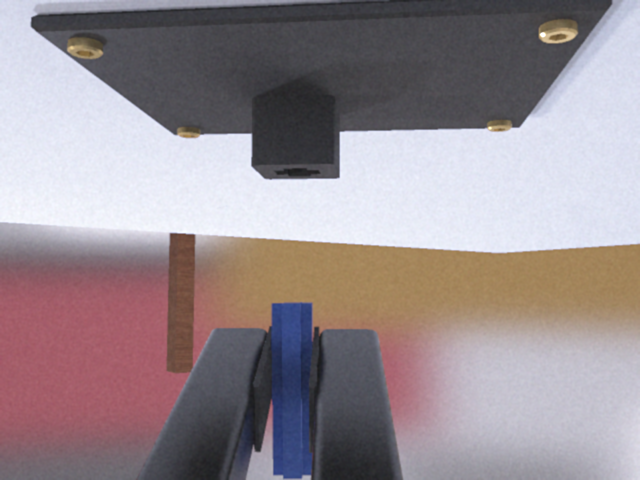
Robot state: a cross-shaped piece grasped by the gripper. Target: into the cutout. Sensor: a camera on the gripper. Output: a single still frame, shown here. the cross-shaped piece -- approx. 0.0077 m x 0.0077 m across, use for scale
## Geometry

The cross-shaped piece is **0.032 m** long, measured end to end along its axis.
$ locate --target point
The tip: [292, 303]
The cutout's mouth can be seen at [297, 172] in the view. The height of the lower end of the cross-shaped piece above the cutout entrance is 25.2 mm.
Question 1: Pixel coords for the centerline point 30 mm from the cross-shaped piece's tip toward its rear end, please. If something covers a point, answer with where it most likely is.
[293, 461]
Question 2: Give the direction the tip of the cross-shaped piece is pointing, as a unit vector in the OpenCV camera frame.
[-0.01, -1.00, 0.05]
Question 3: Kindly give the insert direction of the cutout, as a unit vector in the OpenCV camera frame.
[0.00, -1.00, 0.08]
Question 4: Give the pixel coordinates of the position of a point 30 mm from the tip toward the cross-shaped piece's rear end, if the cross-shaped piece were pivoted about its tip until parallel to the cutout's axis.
[290, 463]
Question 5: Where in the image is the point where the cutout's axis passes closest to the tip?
[296, 303]
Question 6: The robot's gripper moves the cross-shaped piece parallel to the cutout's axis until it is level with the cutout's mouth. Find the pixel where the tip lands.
[293, 173]
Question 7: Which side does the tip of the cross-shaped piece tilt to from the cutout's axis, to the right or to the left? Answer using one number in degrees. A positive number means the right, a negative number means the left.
-1
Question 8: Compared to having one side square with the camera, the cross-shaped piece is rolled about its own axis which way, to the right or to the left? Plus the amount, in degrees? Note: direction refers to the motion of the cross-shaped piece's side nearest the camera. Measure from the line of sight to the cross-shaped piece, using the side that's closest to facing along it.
left, 3°
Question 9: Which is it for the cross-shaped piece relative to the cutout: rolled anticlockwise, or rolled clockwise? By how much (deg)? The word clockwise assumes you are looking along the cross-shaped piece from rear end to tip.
clockwise, 5°
